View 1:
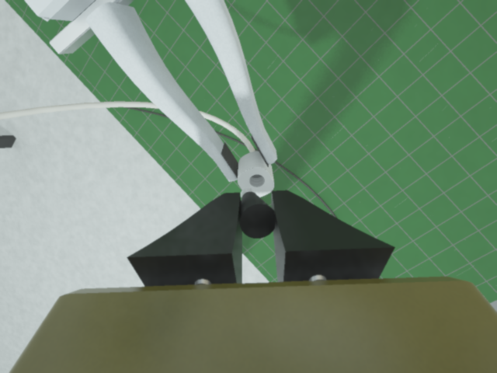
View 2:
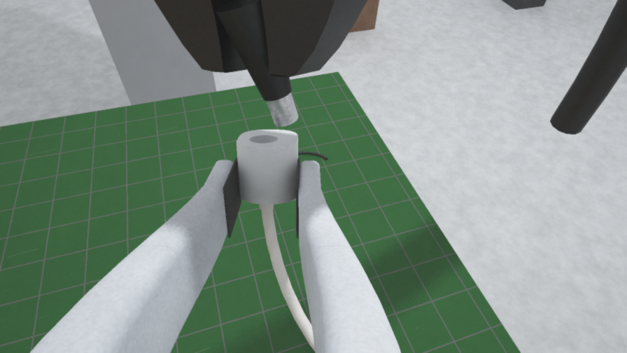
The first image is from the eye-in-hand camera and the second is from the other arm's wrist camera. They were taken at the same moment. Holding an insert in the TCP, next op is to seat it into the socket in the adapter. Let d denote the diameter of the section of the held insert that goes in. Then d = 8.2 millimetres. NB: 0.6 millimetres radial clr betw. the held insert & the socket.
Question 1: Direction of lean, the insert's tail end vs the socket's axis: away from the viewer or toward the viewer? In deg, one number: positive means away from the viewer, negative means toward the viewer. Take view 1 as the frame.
-20
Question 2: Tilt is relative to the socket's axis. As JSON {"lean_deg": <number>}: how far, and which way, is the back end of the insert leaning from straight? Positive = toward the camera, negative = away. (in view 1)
{"lean_deg": 20}
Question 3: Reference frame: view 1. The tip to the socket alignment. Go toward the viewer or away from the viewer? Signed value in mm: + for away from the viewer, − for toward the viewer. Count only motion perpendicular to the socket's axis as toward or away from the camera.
-5.1
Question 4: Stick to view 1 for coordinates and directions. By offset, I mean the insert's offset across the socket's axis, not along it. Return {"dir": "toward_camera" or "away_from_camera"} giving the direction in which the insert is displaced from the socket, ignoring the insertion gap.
{"dir": "away_from_camera"}
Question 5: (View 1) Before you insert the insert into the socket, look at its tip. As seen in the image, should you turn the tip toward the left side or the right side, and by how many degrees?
The right side, 8 degrees
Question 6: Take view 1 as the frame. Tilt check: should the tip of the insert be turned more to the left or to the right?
right
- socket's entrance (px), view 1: (257, 180)
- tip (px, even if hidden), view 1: (247, 194)
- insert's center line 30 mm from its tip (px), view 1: (255, 214)
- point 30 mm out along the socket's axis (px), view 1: (259, 216)
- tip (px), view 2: (286, 120)
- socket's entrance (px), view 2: (263, 139)
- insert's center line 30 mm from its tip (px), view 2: (254, 28)
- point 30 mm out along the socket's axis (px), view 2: (259, 42)
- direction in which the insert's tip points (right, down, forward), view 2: [0.27, 0.78, 0.57]
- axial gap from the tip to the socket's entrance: 5.9 mm
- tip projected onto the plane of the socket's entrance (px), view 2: (286, 137)
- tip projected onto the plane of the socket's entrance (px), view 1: (247, 187)
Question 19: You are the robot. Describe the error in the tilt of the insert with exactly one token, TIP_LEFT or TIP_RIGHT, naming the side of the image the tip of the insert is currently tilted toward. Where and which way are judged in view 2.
TIP_RIGHT
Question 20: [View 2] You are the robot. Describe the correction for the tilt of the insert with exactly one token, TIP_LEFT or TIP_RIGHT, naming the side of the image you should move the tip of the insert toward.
TIP_LEFT
